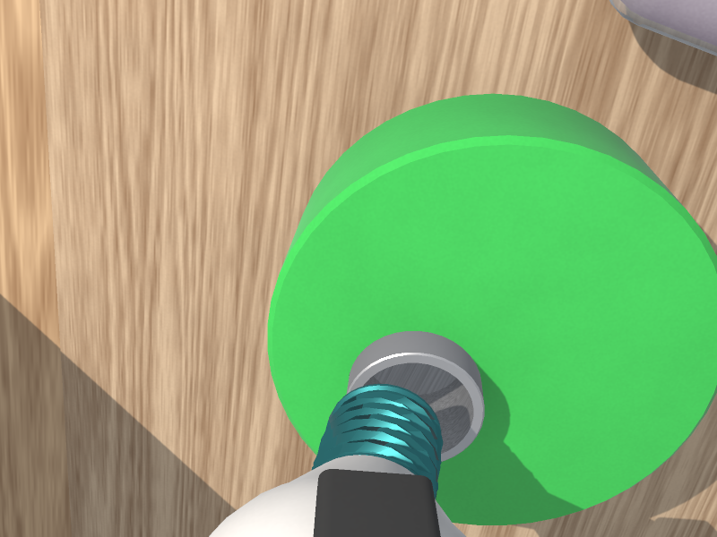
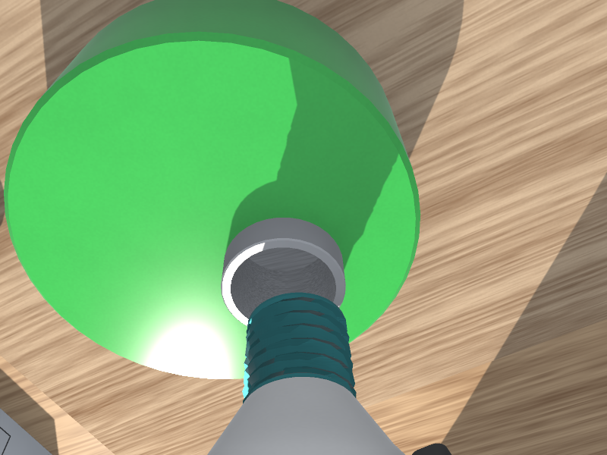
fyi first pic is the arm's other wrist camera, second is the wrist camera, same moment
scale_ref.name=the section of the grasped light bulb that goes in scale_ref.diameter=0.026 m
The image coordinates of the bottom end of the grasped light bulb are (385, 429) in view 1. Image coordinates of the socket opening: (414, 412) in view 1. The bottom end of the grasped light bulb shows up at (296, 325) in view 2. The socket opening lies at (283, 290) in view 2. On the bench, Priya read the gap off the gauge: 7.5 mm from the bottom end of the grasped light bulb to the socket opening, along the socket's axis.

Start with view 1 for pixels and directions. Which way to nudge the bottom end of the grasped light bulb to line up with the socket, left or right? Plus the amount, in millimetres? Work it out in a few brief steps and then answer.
Leading end at (385, 429), socket at (414, 412)
Gap along the axis ≈ 7.5 mm
Pushed straight in, it lands at (387, 409)
Its miss has a component of 27.0 px left
Scale that way ≈ 4.32 px/mm
Offset = 27.0 / 4.32 = 6.2 mm
So: right, 6.2 mm
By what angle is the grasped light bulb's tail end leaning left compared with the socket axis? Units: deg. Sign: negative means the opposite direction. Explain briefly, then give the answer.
Leading end at (385, 429)
10 mm back along its center line: (379, 457)
If it were straight, that would be at (383, 459)
The difference has a component of 4.1 px left
At about 4.74 px/mm, that's 4.1 / 4.74 = 0.9 mm
Its tail end leans asin(0.9 / 10) = 5° that way, so its leading end points right
So: 5
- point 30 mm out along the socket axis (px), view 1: (412, 506)
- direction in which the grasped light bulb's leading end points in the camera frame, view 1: [0.17, -0.40, 0.90]
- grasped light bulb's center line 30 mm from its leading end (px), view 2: (300, 429)
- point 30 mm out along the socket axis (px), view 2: (282, 377)
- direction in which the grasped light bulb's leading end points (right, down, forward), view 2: [-0.03, -0.64, 0.77]
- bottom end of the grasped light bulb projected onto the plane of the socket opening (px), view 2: (296, 305)
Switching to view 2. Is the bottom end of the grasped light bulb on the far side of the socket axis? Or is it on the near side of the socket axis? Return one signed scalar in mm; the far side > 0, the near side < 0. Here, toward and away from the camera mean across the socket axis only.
5.3
